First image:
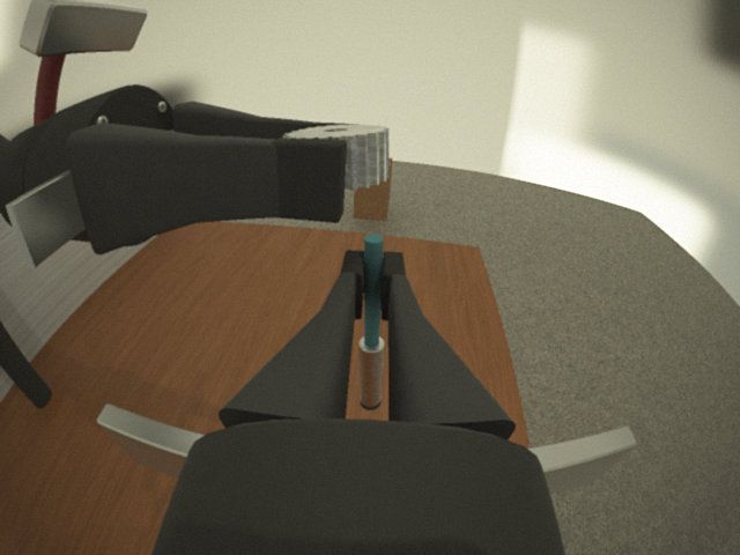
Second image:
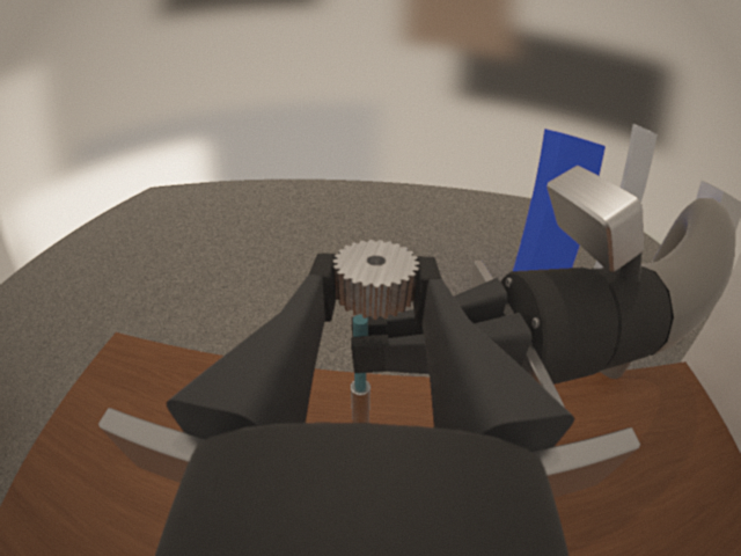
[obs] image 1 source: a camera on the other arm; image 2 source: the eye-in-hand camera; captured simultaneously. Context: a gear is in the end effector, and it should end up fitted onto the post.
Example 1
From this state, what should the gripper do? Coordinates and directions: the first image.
Move the gear 11.6 mm right and 4.9 mm away from the camera. Then guide it straight on.

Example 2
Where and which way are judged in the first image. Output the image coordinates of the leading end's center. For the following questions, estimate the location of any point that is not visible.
(338, 176)

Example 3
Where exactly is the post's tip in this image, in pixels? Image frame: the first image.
(373, 238)

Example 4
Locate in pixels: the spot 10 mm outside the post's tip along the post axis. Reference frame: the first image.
(374, 212)

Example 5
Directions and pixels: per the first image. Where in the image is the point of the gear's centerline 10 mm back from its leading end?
(336, 145)

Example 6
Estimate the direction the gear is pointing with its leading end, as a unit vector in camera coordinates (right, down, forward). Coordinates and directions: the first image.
[0.02, 0.82, 0.57]

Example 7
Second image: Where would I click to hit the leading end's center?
(374, 291)

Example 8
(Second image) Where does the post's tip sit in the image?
(360, 319)

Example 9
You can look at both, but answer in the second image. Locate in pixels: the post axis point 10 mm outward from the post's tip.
(360, 303)

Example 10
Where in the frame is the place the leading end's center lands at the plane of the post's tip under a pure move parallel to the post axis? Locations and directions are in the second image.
(373, 336)

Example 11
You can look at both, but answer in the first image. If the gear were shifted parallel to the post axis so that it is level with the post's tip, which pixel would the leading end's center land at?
(341, 245)

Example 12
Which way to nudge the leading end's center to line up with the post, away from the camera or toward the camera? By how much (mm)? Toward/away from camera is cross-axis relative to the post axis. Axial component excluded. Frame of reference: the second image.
Away, 11.1 mm
